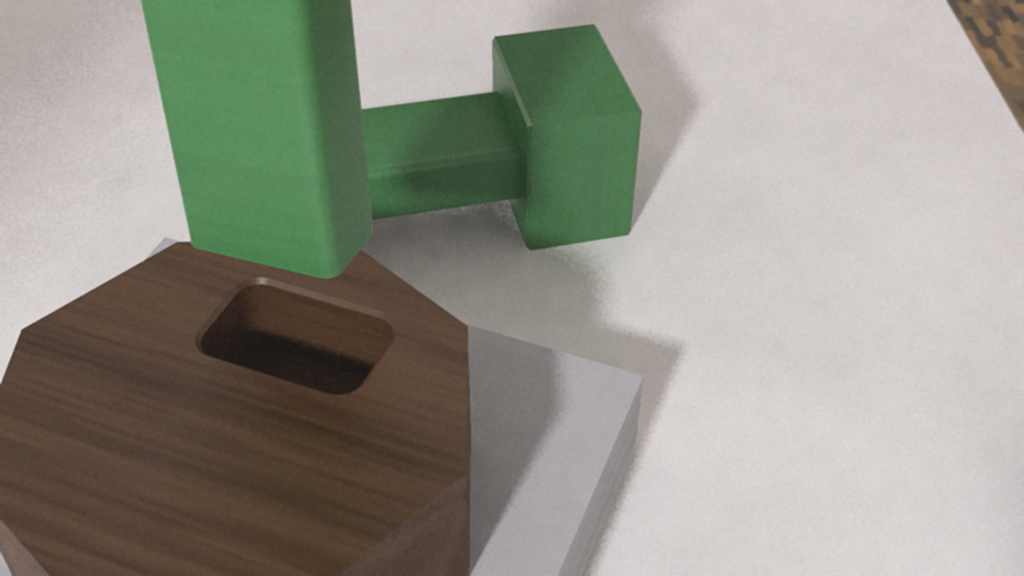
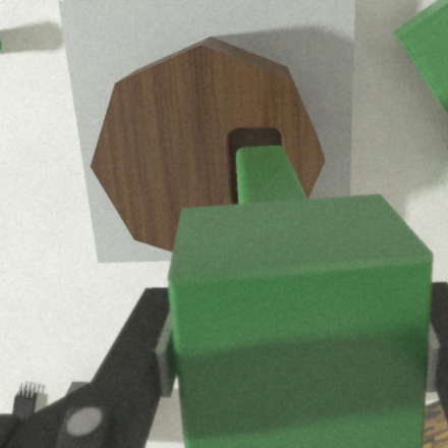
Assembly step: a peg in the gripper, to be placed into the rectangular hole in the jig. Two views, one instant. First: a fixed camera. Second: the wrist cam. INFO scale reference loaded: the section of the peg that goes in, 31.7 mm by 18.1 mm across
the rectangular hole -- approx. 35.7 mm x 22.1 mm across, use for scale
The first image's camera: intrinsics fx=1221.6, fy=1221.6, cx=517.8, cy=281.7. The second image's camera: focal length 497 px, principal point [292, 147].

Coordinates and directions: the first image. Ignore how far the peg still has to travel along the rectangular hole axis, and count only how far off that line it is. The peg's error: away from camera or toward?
Away from the camera.

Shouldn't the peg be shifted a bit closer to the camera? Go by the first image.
Yes

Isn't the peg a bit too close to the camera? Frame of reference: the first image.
No

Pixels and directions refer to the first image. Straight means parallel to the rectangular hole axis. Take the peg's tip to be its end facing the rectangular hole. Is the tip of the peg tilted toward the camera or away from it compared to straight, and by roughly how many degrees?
Toward the camera, 6°

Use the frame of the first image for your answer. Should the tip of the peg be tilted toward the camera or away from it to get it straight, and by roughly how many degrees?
Away from the camera, 6°

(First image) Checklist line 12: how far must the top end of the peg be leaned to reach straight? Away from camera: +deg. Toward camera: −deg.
-6°
